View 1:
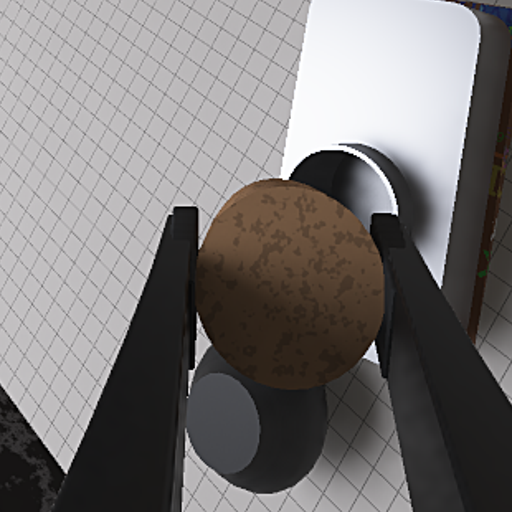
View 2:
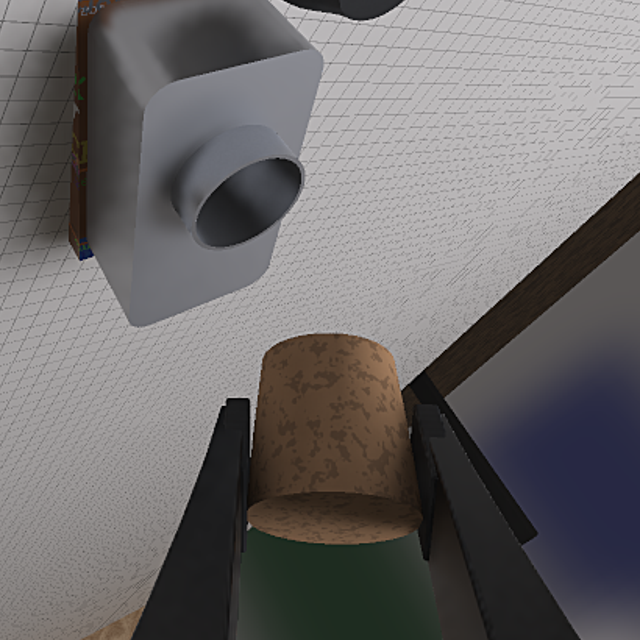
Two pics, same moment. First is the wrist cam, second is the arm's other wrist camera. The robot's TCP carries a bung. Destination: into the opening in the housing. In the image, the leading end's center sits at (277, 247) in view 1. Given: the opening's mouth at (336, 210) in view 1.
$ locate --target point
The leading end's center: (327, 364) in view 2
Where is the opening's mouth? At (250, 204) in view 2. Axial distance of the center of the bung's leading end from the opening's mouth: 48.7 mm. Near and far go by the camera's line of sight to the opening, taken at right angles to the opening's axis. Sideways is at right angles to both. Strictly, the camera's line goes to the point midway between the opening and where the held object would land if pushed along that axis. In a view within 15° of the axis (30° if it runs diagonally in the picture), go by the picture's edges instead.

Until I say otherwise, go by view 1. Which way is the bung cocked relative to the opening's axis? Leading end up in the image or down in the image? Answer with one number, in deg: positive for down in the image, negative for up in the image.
-11
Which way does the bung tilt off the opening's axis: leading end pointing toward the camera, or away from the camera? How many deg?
31 deg away
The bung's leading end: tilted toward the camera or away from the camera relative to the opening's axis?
Away
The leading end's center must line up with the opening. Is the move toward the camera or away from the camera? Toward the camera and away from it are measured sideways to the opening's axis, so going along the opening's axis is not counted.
Away
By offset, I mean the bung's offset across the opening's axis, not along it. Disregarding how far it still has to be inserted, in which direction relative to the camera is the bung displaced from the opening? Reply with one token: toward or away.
toward
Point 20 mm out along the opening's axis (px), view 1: (303, 219)
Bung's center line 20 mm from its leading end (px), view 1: (284, 269)
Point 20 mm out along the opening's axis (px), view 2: (289, 258)
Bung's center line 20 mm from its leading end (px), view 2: (331, 455)
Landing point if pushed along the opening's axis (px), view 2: (223, 213)
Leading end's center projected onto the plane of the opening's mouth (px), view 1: (364, 220)
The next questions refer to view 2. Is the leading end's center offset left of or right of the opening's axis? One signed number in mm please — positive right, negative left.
-7.2
